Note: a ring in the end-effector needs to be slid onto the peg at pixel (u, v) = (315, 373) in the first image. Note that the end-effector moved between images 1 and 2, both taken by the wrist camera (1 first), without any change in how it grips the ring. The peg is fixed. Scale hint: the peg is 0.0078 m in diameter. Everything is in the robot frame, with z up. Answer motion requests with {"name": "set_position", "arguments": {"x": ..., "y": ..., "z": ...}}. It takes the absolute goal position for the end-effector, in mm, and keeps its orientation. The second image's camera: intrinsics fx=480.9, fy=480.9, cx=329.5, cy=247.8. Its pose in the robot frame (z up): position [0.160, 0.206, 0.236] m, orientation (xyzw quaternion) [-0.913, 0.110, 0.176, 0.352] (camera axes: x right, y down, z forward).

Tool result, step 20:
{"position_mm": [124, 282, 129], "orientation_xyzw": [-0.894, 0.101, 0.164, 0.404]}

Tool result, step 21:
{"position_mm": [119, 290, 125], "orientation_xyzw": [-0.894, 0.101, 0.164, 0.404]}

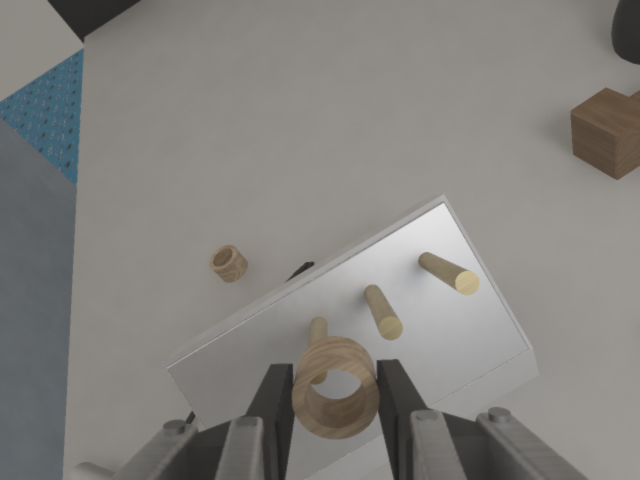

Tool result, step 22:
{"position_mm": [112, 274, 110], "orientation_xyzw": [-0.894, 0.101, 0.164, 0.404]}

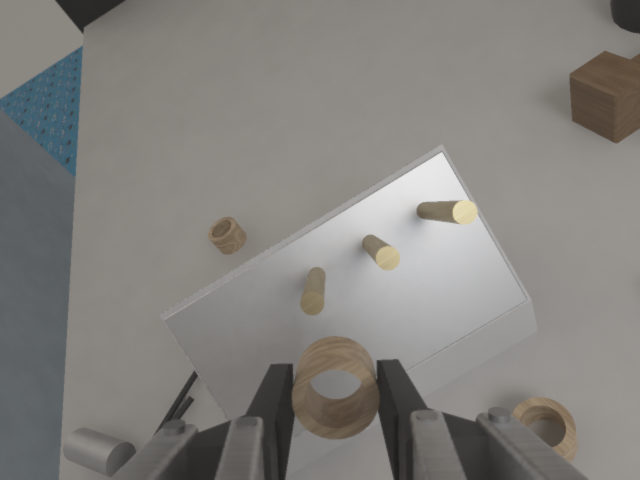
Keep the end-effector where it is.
{"name": "set_position", "arguments": {"x": 112, "y": 274, "z": 110}}
